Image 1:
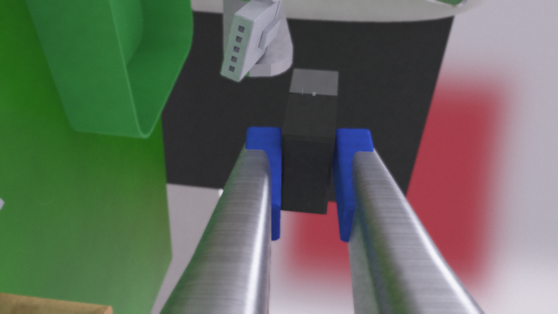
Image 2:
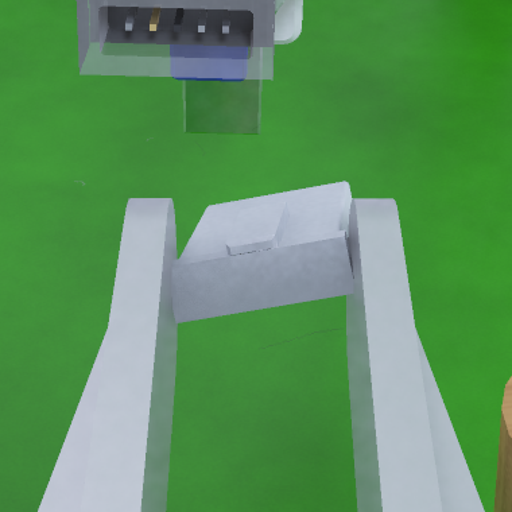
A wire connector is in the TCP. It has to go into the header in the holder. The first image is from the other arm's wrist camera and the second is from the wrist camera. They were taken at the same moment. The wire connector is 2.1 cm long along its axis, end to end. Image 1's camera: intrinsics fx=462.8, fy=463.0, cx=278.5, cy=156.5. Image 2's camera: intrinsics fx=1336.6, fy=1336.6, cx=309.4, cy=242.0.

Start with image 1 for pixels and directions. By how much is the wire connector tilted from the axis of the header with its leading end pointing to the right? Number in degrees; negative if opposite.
-11
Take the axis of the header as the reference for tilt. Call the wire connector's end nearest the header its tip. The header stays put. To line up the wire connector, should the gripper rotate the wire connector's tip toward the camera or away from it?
Rotate the tip 5° away from the camera.
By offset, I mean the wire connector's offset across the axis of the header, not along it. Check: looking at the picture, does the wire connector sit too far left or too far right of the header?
Too far left
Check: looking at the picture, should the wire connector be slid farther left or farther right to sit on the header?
Farther right
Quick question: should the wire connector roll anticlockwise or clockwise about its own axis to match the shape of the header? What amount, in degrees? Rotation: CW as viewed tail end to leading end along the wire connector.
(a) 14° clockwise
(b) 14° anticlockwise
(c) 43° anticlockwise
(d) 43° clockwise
a
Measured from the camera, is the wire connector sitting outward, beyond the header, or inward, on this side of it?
Inward
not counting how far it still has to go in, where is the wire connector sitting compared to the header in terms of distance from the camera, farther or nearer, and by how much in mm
nearer, 7 mm
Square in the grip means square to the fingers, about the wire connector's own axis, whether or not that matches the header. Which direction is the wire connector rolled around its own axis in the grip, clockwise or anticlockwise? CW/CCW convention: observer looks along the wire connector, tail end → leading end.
anticlockwise
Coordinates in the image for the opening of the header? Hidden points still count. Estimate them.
x=313, y=108
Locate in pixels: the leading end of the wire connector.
x=236, y=49
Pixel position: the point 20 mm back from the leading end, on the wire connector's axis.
x=263, y=22
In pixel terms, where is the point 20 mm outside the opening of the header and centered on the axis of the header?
x=318, y=65
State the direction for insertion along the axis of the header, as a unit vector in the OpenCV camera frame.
[-0.12, 0.65, -0.75]
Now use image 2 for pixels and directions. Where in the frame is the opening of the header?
x=176, y=33
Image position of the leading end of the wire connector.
x=281, y=215
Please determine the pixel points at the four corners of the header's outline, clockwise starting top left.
x=98, y=5, x=253, y=10, x=252, y=59, x=99, y=55
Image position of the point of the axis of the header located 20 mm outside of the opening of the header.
x=163, y=105
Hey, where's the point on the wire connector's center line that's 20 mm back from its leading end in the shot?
x=260, y=276
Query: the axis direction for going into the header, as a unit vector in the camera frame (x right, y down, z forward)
[-0.03, -0.46, 0.89]
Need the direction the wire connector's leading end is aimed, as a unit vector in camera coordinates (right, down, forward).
[0.08, -0.30, 0.95]
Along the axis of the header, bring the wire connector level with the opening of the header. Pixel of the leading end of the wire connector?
x=281, y=196
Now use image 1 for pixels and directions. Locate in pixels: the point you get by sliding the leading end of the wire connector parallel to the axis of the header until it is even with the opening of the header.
x=232, y=59
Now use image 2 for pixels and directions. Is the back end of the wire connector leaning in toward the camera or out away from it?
toward
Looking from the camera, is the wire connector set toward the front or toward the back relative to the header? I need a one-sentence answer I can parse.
It is set toward the back.
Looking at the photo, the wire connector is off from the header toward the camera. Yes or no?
No
